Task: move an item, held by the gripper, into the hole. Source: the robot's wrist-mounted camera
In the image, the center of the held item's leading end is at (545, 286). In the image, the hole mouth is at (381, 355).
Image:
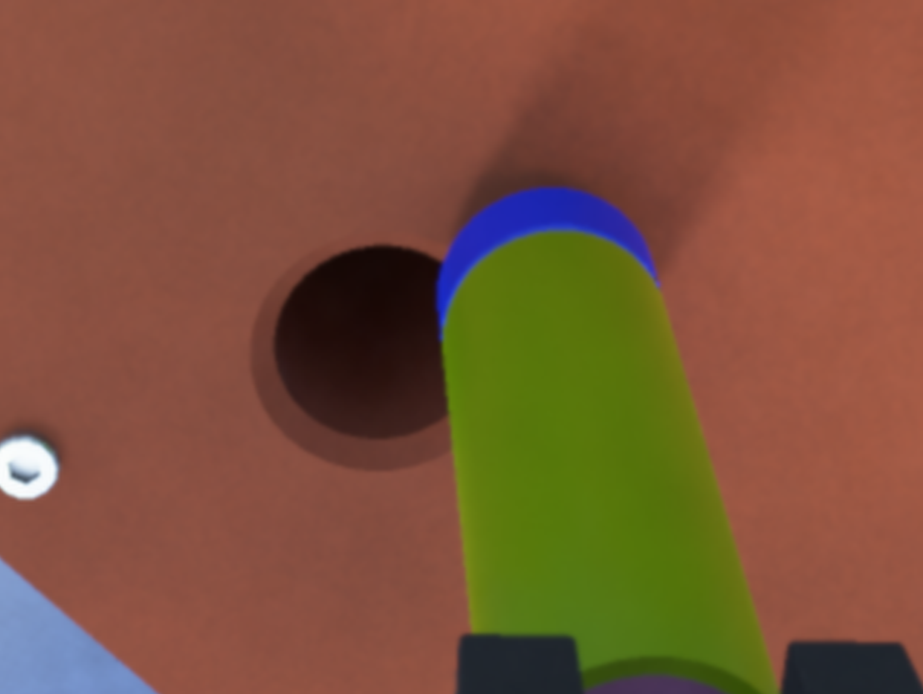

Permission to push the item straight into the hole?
Not yet. Tilt the item's tail end 2.2° away from the viewer, pivoting on its leading end. Shift the item 13.3 mm to the left and 4.8 mm away from the viewer. Then slide it straight in.
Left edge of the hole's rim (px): (275, 373)
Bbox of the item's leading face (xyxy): [451, 196, 639, 373]
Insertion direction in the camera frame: [-0.01, -0.59, 0.81]
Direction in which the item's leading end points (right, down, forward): [0.01, -0.56, 0.83]
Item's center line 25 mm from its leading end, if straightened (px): (579, 443)
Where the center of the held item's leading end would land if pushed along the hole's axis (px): (541, 270)
